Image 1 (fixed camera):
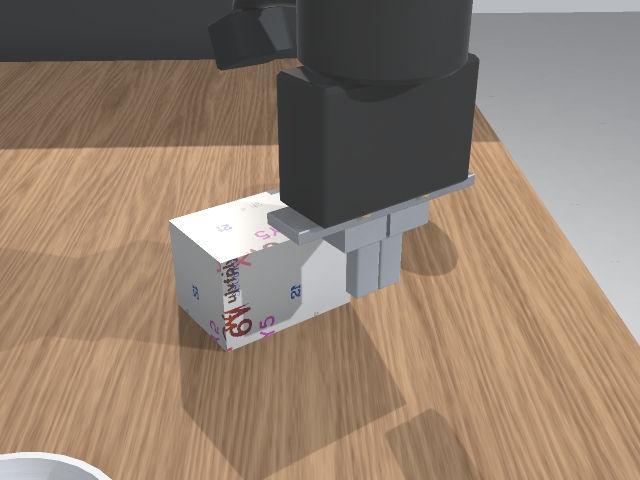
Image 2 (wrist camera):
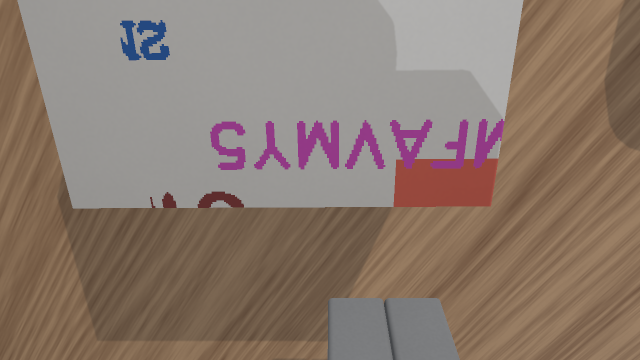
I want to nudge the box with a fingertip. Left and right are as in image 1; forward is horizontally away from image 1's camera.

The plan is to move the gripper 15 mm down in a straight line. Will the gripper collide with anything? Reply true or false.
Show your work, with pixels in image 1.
Path of the gripper's tip: [372, 287] to [371, 313]
Height above the table: 35 mm to 20 mm
Nothing is in the way.
Answer: false
